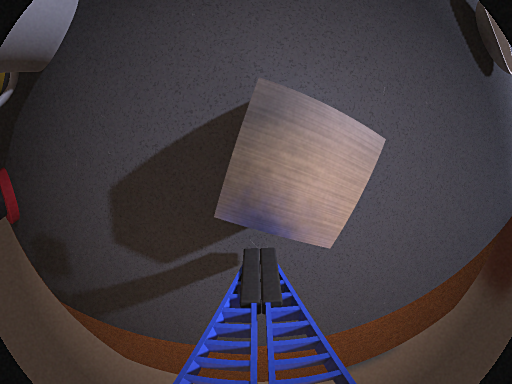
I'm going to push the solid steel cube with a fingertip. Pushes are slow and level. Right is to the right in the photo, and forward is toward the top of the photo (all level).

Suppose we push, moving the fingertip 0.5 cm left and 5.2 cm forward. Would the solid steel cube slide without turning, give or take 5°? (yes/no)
no

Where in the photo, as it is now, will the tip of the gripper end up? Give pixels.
(247, 154)

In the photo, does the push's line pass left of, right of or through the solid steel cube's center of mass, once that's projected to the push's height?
Left of it

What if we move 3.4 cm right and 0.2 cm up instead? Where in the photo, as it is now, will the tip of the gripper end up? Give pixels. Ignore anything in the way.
(322, 255)

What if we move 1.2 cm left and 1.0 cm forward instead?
(236, 240)
